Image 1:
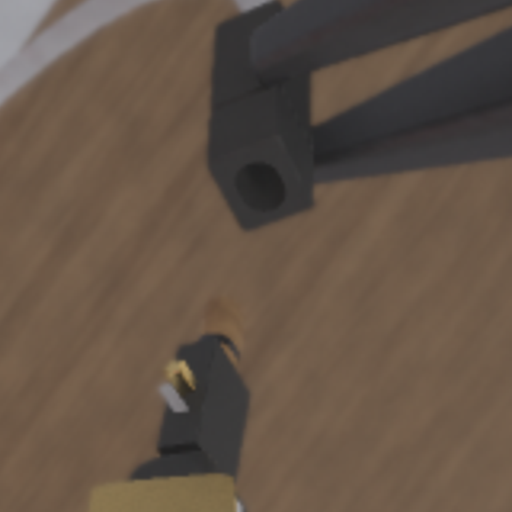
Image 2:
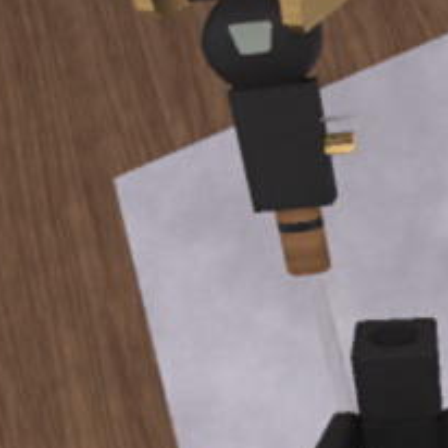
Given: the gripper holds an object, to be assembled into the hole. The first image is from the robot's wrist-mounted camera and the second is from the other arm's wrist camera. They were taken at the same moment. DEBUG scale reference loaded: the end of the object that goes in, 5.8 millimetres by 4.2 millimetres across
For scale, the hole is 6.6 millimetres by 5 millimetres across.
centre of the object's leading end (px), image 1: [226, 313]
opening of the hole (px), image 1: [260, 187]
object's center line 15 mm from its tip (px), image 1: [206, 416]
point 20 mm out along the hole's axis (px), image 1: [258, 309]
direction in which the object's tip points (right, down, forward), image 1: [0.16, -0.82, 0.55]
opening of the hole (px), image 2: [394, 335]
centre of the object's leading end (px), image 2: [309, 269]
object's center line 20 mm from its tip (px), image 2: [277, 107]
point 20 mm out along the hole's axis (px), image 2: [377, 181]
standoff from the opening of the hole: 4.8 mm
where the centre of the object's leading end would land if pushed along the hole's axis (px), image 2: [315, 302]
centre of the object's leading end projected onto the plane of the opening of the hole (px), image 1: [227, 285]

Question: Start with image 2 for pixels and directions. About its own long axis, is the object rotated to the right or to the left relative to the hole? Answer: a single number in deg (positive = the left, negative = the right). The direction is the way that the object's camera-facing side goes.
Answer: 1.3

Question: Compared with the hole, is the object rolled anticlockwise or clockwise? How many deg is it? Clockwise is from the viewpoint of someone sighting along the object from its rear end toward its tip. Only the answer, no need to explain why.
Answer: 1.3° clockwise

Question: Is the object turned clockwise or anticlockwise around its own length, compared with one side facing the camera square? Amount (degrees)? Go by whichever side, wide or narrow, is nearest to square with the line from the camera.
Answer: 13.5° clockwise

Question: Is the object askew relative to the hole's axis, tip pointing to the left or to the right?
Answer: right

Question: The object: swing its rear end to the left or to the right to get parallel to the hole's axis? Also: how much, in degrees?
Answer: 1.8° right

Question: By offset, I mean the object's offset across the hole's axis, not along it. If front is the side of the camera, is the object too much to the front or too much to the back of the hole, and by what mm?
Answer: Too much to the back, 10.7 mm.

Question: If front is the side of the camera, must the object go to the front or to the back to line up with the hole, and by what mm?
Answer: To the front, 10.7 mm.

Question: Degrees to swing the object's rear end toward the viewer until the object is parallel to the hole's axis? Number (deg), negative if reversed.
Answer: 9.2

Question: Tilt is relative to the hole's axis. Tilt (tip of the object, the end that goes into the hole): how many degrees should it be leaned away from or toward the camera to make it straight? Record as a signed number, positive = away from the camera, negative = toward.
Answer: 9.2°
